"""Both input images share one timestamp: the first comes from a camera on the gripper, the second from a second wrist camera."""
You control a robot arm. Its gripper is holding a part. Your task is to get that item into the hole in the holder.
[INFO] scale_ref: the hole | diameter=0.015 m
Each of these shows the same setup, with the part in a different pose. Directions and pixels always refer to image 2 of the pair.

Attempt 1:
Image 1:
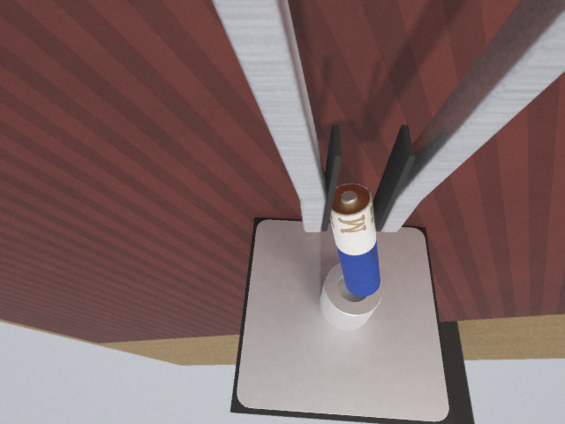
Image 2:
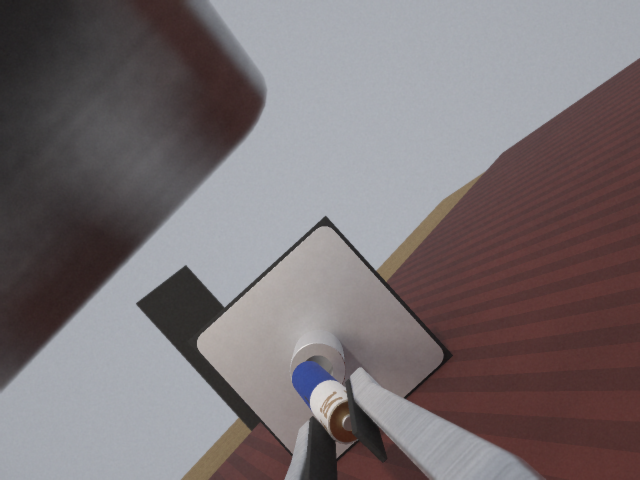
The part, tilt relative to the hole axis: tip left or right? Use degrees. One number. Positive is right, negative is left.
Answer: -17

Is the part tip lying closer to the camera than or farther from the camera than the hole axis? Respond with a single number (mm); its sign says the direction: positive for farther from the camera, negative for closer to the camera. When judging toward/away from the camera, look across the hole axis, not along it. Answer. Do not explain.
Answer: -4.1

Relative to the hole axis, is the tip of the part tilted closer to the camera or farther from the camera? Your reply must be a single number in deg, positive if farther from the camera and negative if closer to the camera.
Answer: 4
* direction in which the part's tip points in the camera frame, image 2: [-0.30, 0.04, 0.95]

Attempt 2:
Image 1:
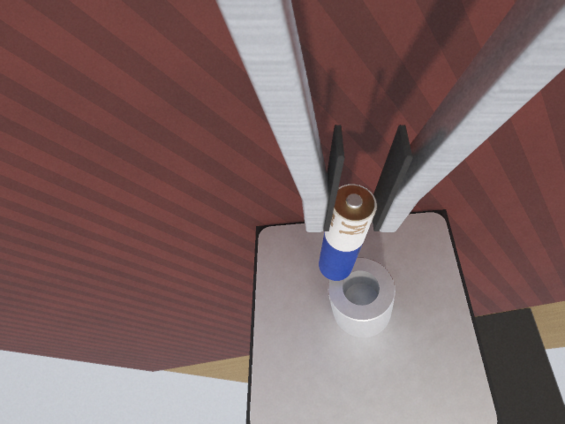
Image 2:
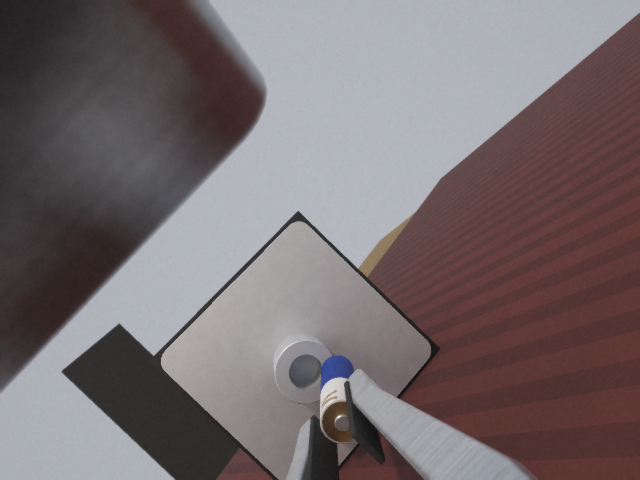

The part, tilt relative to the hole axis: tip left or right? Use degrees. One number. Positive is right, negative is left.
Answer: 8

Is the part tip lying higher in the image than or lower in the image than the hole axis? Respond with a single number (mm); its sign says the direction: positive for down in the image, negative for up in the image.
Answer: -0.5

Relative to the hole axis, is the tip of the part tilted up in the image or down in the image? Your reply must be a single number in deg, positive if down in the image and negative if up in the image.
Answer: -7
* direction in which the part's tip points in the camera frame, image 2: [0.00, 0.00, 1.00]

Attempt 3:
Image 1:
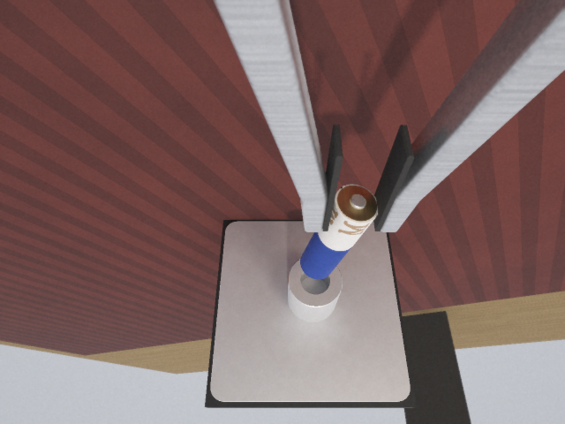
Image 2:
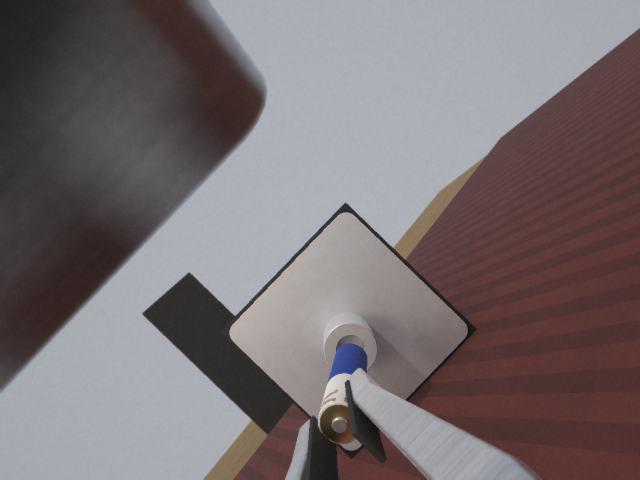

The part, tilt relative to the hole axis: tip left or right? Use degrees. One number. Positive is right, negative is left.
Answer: 8

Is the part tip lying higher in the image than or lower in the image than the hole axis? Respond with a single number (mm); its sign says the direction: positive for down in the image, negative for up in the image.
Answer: -4.1

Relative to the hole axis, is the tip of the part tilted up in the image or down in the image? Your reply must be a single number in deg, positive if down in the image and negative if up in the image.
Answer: -7
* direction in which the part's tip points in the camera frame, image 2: [0.13, -0.13, 0.98]

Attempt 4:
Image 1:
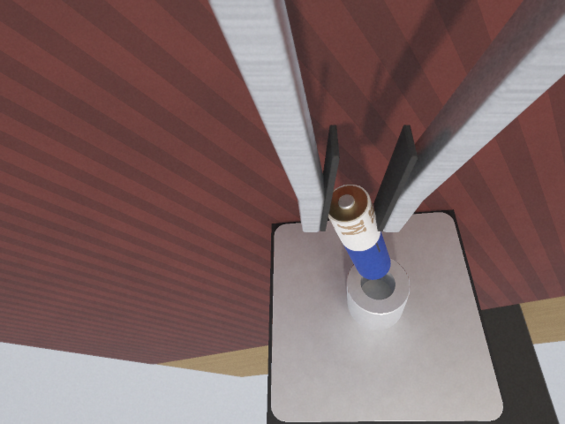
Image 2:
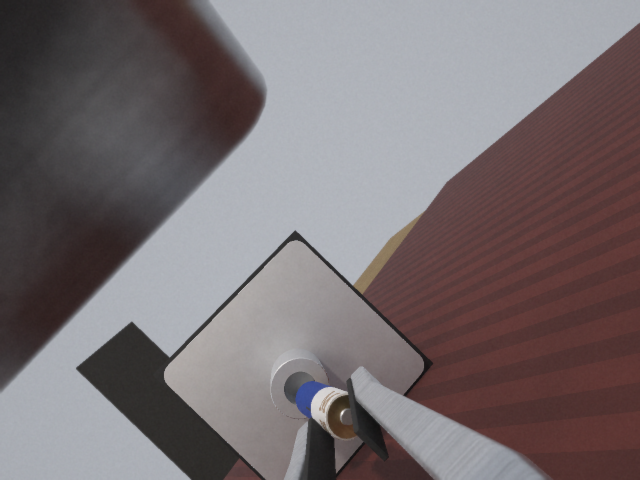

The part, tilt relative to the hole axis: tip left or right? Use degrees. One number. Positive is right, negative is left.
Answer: -8

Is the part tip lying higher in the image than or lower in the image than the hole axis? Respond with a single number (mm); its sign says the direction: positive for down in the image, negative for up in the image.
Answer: 1.3

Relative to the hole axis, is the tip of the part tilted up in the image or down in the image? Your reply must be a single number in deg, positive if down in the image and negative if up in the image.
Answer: 8
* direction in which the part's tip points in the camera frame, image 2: [-0.25, 0.24, 0.94]

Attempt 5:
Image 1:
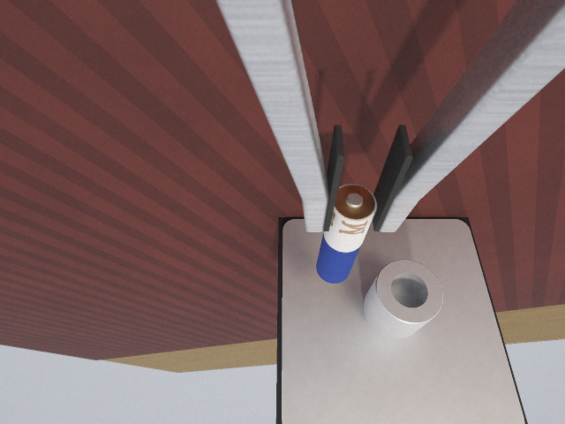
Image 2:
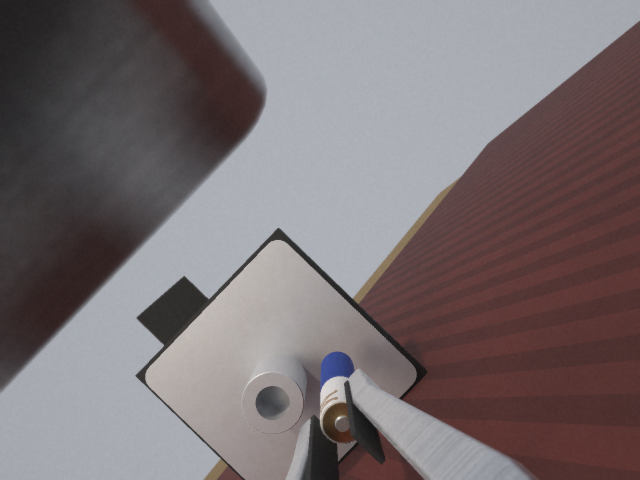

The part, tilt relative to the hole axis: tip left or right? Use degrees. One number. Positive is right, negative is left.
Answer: -1

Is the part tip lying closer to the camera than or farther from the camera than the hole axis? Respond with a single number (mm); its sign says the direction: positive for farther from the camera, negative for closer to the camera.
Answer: -19.4

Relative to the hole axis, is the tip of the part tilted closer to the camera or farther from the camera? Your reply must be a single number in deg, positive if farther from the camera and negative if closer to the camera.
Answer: -2
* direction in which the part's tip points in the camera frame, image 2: [0.00, -0.04, 1.00]

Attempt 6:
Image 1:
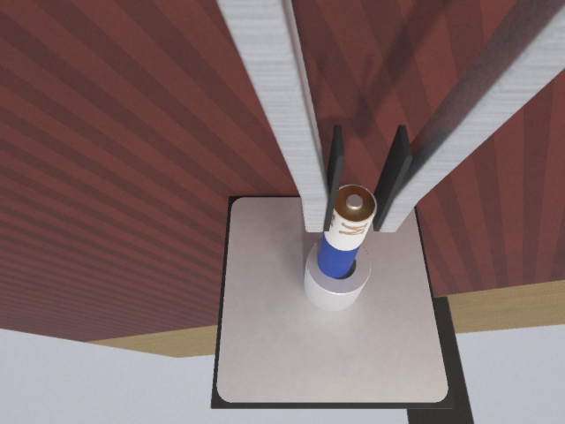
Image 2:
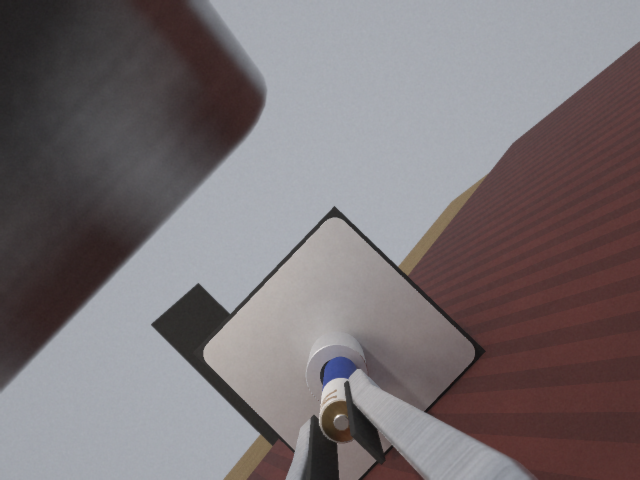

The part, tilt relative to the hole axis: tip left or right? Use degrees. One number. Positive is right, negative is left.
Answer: 0

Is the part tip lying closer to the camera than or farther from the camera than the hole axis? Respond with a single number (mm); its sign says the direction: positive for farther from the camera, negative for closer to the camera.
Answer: -1.2

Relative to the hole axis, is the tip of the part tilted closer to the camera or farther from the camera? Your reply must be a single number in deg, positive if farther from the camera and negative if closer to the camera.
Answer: 0
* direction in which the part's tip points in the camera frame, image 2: [0.03, 0.02, 1.00]
